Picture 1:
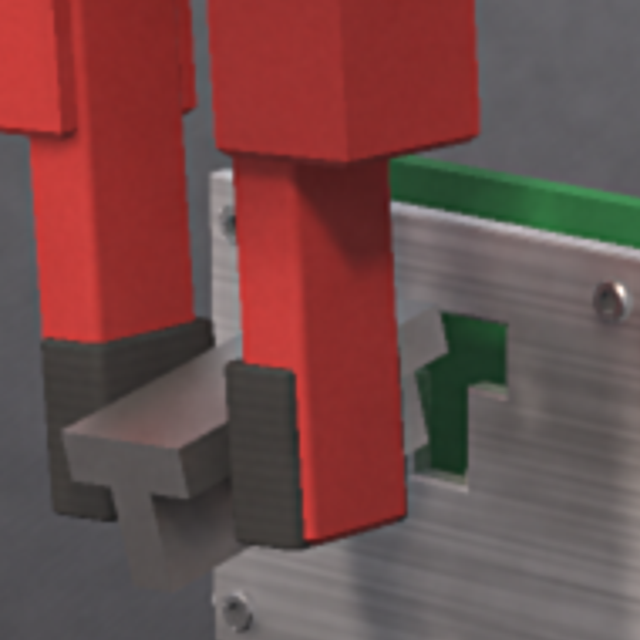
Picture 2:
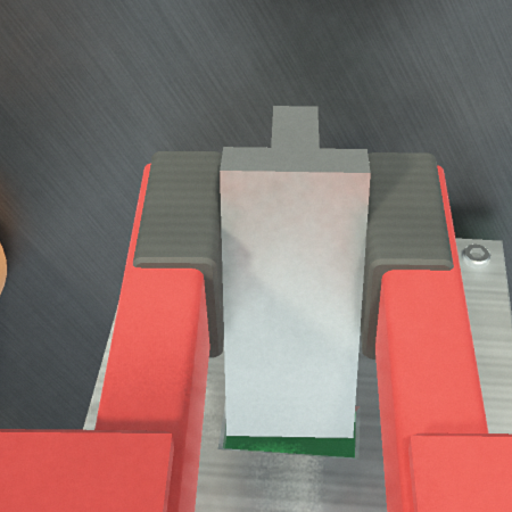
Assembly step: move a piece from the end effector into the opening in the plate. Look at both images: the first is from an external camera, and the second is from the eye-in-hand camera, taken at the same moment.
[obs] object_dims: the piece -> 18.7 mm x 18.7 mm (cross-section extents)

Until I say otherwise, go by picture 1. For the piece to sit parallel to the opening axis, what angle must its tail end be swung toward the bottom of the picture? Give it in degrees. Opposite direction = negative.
-11
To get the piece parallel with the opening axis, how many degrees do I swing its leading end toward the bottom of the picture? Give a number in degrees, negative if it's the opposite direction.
+11
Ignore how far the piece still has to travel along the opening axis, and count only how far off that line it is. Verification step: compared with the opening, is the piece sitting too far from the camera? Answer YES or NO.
NO
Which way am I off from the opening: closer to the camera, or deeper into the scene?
Closer to the camera.
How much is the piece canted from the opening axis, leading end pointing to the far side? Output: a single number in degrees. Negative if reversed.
-4
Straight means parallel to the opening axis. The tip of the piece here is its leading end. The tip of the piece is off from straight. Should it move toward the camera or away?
away
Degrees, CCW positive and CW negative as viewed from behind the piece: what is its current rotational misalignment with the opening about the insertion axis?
4°
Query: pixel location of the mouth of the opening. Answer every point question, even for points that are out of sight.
(437, 397)
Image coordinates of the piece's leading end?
(394, 368)
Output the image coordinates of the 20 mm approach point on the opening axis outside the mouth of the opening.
(326, 427)
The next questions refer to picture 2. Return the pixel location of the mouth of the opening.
(293, 394)
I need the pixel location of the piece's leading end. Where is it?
(290, 392)
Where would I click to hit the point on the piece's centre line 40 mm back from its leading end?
(294, 170)
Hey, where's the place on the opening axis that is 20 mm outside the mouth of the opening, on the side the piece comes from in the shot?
(293, 317)
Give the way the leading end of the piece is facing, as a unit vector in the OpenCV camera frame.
[-0.01, 0.87, 0.49]
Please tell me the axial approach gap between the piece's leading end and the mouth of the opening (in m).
0.0080 m
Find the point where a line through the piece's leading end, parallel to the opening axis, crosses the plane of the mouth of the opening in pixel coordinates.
(290, 421)
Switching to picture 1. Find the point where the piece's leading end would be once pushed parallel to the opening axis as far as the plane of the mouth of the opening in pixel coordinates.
(438, 356)
